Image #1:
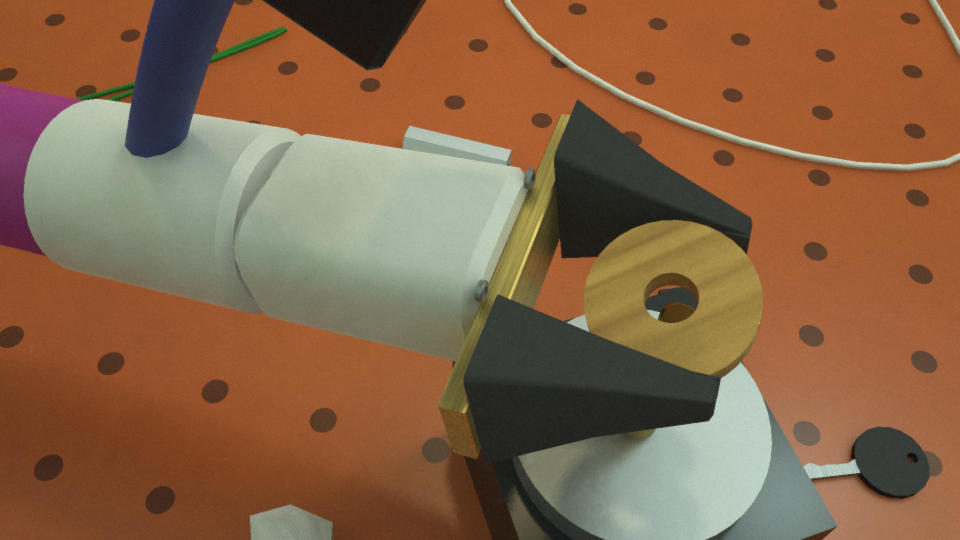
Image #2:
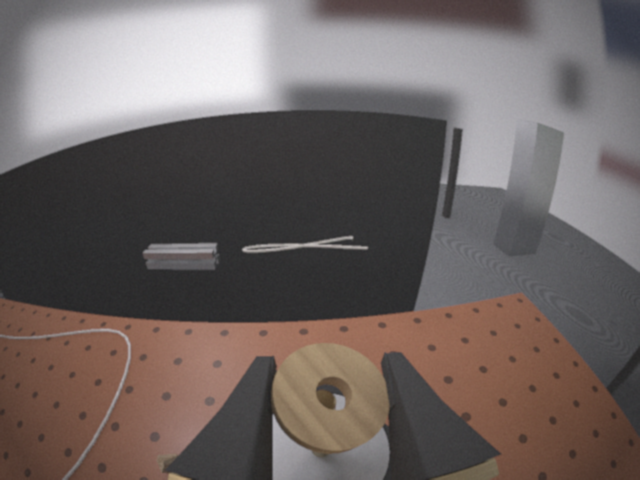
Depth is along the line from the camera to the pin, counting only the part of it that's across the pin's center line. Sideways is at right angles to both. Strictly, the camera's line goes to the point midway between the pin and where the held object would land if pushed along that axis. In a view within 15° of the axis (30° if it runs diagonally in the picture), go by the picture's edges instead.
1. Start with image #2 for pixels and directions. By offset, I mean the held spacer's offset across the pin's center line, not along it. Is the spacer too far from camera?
No

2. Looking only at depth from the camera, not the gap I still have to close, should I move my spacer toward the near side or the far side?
Toward the far side.

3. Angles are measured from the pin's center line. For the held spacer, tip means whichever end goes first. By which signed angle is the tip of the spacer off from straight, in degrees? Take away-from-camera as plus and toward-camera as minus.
+9°

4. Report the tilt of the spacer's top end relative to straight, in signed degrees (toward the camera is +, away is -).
+9°

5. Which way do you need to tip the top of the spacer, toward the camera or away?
away

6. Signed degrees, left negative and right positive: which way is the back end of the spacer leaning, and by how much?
+14°

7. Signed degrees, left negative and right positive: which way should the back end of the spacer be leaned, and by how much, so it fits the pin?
-14°

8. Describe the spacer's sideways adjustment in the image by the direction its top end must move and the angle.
Left, 14°

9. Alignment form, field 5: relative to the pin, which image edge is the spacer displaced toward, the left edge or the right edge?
Right edge

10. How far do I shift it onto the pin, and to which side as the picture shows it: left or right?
2.1 mm to the left

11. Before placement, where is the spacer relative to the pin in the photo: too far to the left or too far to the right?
It's too far to the right.
